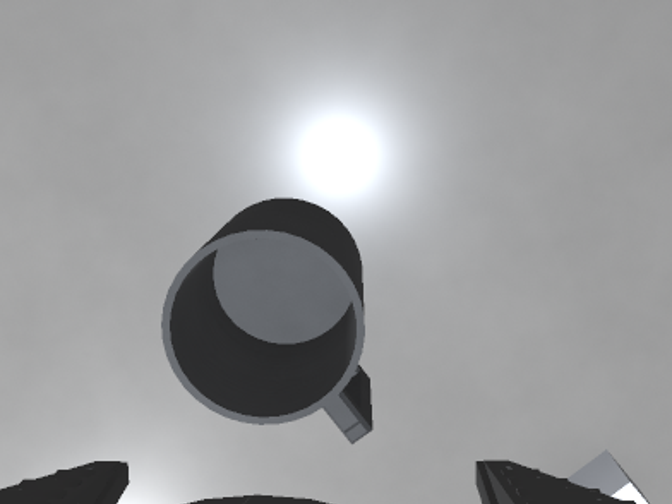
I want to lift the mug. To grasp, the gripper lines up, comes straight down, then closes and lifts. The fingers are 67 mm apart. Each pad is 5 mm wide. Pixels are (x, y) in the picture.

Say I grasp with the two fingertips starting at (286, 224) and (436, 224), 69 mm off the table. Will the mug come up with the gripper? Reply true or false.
false
